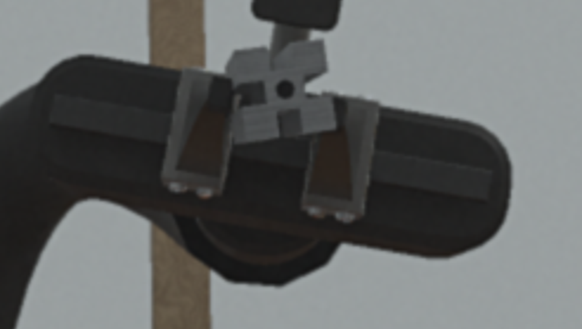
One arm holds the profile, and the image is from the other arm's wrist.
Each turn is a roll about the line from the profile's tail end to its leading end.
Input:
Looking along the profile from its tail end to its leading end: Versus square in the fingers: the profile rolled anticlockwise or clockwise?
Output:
clockwise
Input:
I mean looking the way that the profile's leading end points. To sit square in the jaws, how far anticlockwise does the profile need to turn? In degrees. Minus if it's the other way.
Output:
+18
